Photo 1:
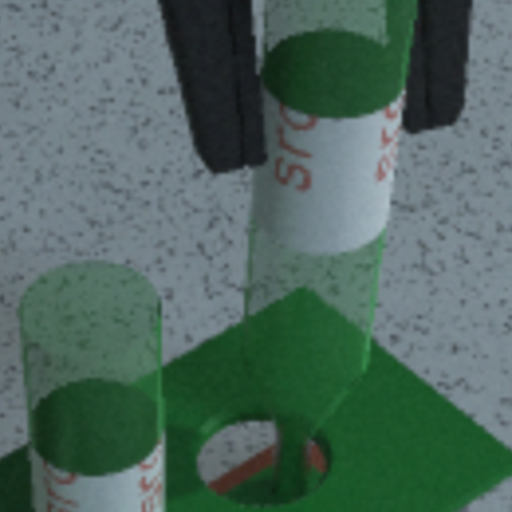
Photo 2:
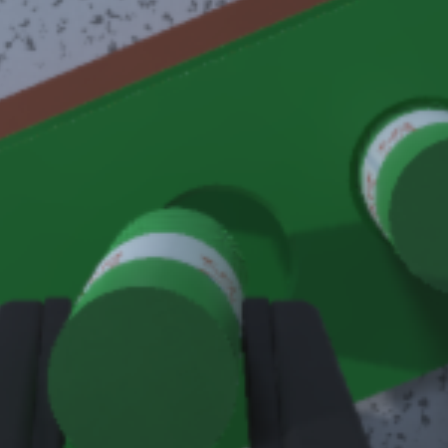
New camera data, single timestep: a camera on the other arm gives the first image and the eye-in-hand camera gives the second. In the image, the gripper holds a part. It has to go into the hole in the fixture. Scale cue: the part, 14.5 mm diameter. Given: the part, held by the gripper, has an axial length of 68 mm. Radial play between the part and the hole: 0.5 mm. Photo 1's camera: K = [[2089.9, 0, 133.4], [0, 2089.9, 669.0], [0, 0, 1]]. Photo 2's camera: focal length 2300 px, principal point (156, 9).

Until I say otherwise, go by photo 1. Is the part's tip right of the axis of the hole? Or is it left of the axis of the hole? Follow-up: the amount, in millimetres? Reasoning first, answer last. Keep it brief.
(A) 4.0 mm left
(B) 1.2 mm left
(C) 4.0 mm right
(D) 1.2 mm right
Tip at (295, 434), hole at (261, 454)
Gap along the axis ≈ 2.7 mm
Pushed straight in, it lands at (295, 450)
Its miss has a component of 33.4 px right
Scale that way ≈ 8.36 px/mm
Offset = 33.4 / 8.36 = 4.0 mm
So: C

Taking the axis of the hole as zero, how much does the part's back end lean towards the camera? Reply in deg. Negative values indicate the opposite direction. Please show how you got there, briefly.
If it were straight, the part would be seen about 44° from end-on
It's seen about 45° from end-on
Its back end leans 45 - 44 = 1° away from the camera, so its tip points towards the camera
So: -1

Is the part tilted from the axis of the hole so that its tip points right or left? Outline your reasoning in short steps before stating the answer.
Tip at (295, 434)
50 mm back along its center line: (332, 82)
If it were straight, that would be at (317, 85)
The difference has a component of 15.2 px right
At about 10.03 px/mm, that's 15.2 / 10.03 = 1.5 mm
Its back end leans asin(1.5 / 50) = 2° that way, so its tip points left
So: left
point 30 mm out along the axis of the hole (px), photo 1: (269, 263)
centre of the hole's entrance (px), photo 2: (219, 263)
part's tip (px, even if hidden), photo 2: (180, 263)
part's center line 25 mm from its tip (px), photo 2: (169, 297)
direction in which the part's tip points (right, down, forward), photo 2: [0.05, -0.02, 1.00]
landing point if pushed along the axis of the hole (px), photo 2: (180, 259)

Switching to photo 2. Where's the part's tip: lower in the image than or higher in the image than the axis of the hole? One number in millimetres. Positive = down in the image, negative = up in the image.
-0.4
